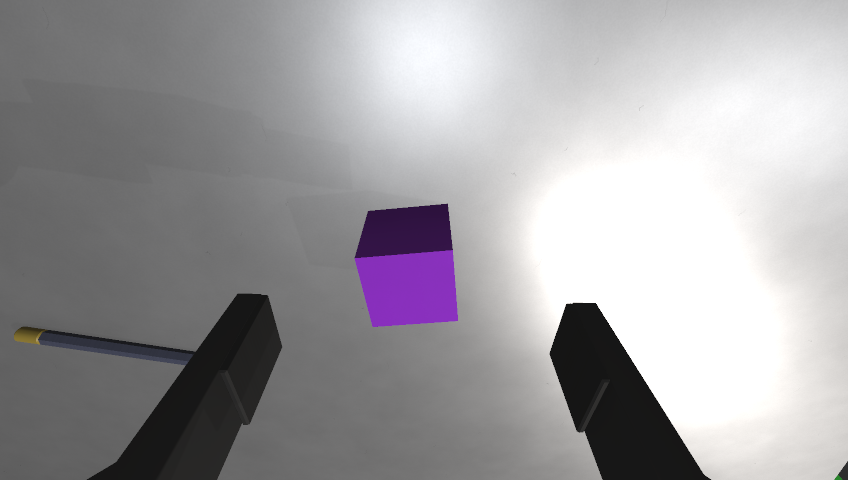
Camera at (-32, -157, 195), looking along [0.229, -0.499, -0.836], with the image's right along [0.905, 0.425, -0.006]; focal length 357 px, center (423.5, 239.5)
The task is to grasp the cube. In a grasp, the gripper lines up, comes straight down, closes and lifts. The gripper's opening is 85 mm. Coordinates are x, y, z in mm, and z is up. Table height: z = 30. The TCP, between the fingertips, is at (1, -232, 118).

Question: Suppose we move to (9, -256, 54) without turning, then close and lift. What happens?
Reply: It's held firmly, and lifts cleanly.

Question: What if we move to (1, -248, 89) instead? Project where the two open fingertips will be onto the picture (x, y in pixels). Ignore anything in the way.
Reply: (292, 294) and (508, 300)

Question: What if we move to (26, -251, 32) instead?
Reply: (370, 241) and (525, 245)

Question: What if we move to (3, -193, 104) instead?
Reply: (332, 197) and (630, 207)

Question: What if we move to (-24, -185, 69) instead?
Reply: (286, 101) and (538, 109)
